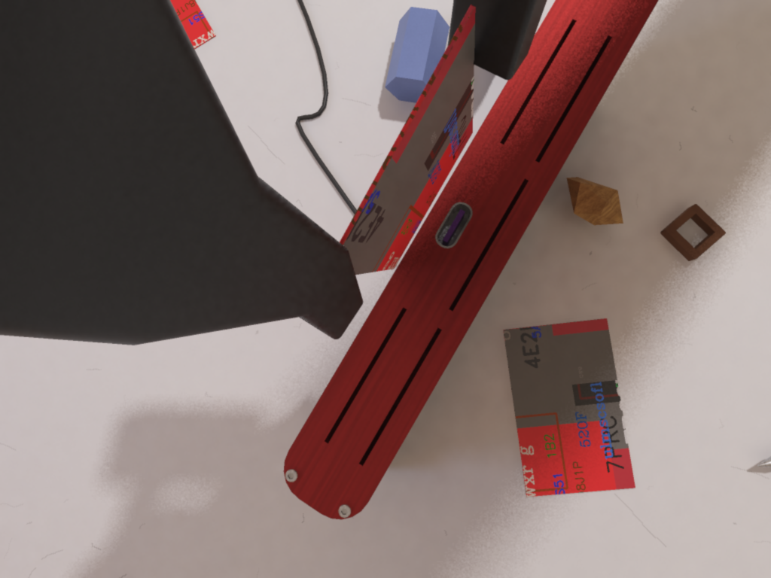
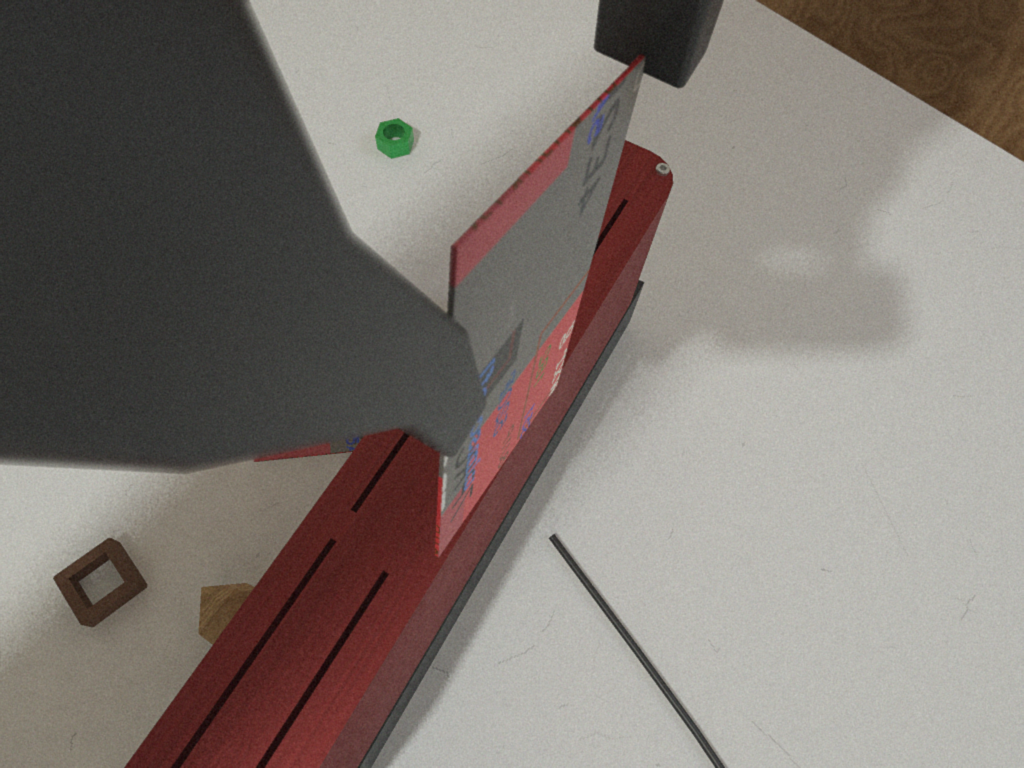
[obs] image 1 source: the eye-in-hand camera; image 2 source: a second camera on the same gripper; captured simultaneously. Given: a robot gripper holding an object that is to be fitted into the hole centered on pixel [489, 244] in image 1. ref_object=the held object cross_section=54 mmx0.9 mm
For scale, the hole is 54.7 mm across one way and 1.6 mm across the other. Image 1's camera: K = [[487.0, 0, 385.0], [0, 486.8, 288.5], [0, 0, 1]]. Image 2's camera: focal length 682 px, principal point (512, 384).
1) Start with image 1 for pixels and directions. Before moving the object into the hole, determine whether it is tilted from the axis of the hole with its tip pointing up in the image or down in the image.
up
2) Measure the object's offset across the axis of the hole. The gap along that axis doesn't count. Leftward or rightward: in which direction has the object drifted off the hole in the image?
Leftward
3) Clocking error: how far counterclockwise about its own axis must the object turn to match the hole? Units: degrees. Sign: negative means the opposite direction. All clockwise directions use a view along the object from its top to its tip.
1
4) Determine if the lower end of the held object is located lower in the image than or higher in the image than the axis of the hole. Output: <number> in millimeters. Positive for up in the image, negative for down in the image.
14
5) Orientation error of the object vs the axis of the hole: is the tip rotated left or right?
right
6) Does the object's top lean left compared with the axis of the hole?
yes
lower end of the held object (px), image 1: (431, 201)
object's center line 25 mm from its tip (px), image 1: (425, 192)
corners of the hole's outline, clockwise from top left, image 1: (523, 180), (527, 182), (453, 309), (449, 307)
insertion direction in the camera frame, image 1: [0.10, 0.12, 0.99]
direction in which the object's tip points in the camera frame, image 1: [0.17, -0.06, 0.98]
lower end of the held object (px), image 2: (501, 462)
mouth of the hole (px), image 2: (418, 417)
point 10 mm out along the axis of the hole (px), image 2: (414, 400)
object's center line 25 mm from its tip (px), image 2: (513, 400)
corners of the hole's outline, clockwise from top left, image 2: (471, 335), (476, 338), (358, 510), (352, 507)
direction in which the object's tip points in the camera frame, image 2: [-0.11, 0.59, 0.80]
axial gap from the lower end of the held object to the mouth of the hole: 7 mm
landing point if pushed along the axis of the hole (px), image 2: (501, 472)
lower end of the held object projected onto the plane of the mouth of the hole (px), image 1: (431, 207)
